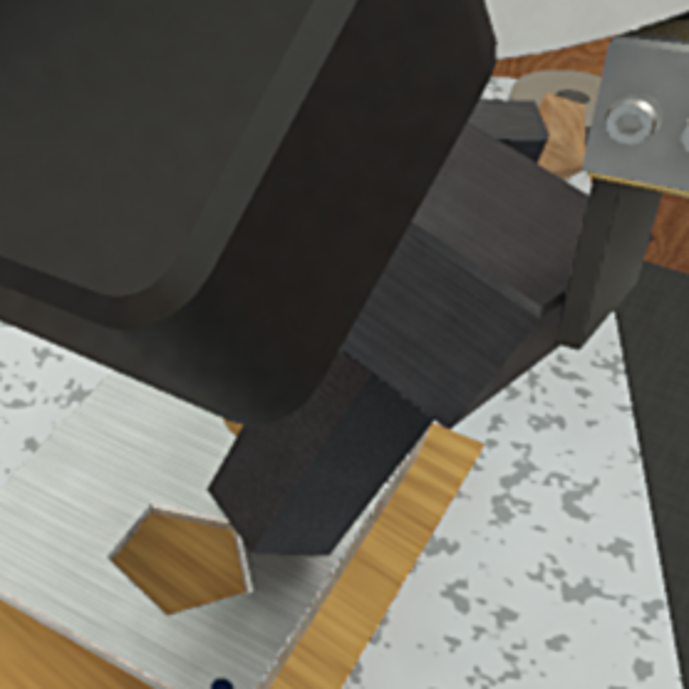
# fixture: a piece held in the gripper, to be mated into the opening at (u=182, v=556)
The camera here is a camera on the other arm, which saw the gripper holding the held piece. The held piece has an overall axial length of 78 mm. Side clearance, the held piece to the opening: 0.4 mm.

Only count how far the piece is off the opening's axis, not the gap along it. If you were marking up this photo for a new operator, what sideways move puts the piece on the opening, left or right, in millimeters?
Left, 16.3 mm
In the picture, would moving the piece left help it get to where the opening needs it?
Yes
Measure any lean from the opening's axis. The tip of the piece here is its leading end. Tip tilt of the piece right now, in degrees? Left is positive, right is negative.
+13°
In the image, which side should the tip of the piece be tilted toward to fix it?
Right
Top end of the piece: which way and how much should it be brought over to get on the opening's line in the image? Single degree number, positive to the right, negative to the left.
-13°
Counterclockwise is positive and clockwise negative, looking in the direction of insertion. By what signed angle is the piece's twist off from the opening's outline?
-12°
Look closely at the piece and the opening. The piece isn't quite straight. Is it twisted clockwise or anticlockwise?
clockwise
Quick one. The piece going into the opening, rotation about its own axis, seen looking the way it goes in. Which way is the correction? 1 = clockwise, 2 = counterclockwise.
2
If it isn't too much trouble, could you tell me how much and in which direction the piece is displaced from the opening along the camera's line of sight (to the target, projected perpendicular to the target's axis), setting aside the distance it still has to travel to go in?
13.2 mm away from the camera
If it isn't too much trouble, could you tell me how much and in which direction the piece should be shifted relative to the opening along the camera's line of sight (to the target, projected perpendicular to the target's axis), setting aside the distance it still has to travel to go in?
13.2 mm toward the camera
